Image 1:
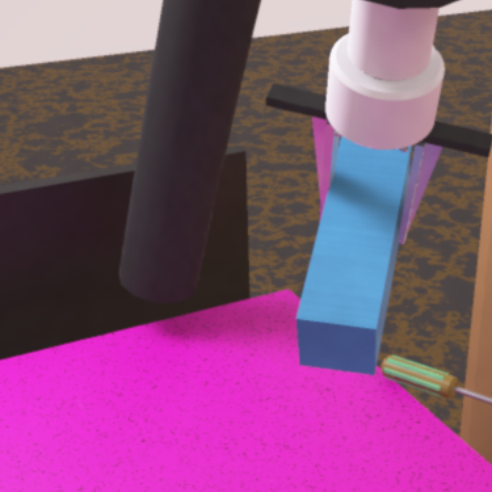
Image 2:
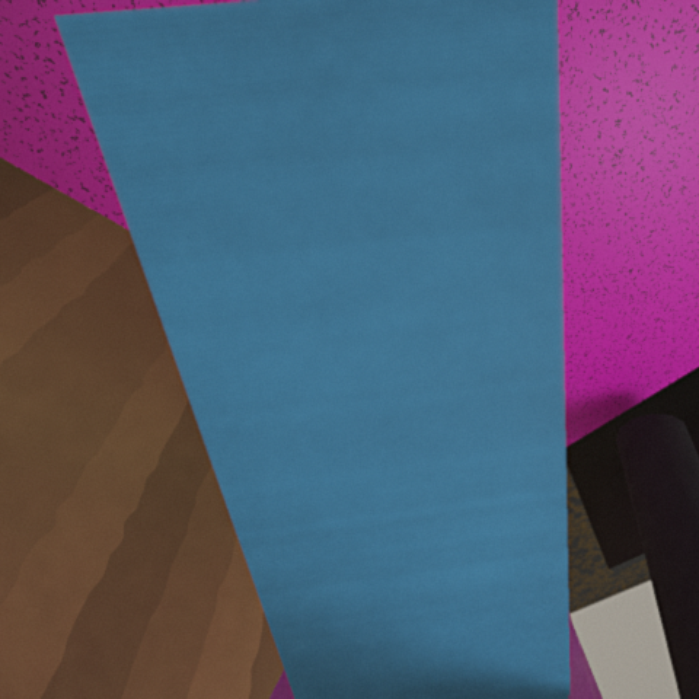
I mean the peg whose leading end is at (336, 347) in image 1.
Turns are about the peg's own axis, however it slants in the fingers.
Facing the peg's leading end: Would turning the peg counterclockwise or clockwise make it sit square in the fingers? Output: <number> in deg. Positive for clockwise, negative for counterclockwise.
5
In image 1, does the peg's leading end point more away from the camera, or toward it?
Toward
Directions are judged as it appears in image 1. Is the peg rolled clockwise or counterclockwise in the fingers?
Counterclockwise
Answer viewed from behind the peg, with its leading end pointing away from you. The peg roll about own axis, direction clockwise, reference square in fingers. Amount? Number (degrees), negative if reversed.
5
